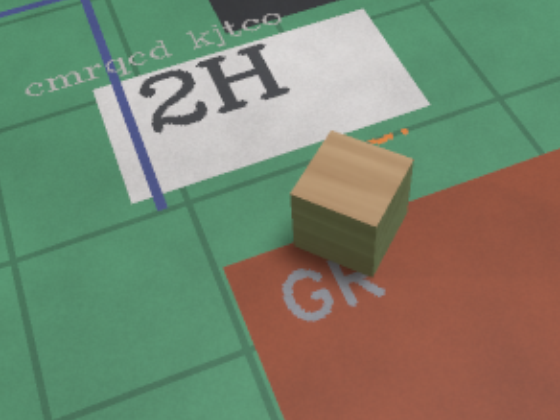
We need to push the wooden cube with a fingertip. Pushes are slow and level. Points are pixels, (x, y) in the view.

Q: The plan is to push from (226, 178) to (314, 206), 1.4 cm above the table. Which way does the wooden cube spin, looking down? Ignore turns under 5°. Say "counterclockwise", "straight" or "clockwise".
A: counterclockwise
